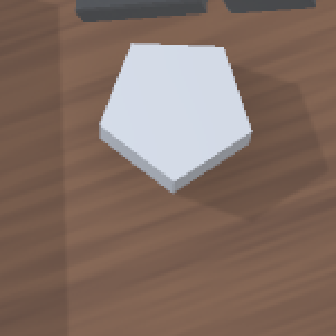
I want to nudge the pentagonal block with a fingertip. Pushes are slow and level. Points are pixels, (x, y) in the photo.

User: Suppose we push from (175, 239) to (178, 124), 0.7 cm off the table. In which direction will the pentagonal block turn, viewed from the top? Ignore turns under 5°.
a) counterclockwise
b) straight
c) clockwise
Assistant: b
